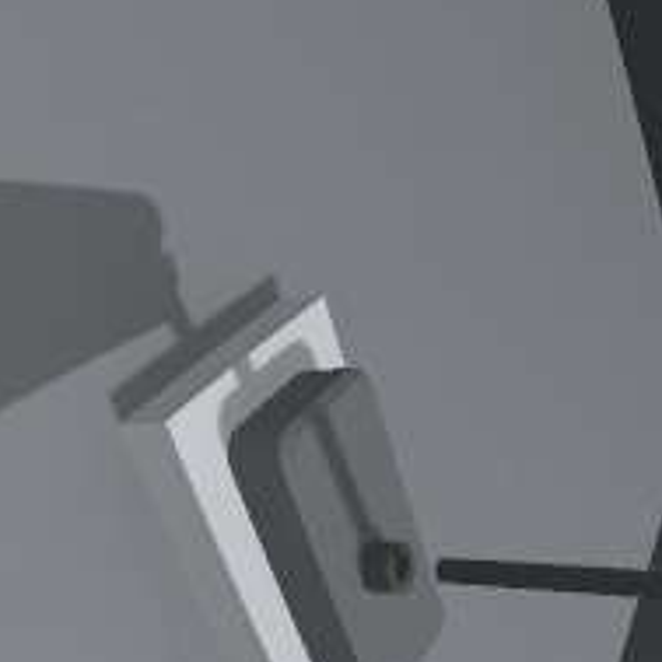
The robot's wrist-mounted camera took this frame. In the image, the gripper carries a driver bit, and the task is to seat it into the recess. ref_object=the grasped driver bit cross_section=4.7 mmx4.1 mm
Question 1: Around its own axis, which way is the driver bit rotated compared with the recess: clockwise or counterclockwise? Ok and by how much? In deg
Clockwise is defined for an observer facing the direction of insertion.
Unclear from this view: probably between 43° clockwise and 13° counterclockwise. A closer look or another angle would help.
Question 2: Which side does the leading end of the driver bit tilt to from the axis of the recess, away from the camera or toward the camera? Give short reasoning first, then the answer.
Leading end at (441, 569)
30 mm back along its center line: (599, 580)
If it were straight, that would be at (611, 579)
The difference has a component of 9.8 px toward the camera
At about 2.23 px/mm, that's 9.8 / 2.23 = 4.4 mm
Its back end leans asin(4.4 / 30) = 8° that way, so its leading end points away from the camera
Final answer: Away
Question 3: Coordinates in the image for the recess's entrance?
(401, 567)
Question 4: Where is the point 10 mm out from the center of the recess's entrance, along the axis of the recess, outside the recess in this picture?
(453, 570)
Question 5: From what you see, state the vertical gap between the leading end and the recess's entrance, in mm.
7.9 mm
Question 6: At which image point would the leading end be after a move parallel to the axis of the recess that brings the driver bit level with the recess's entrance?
(401, 567)
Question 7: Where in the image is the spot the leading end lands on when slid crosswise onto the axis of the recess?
(441, 569)
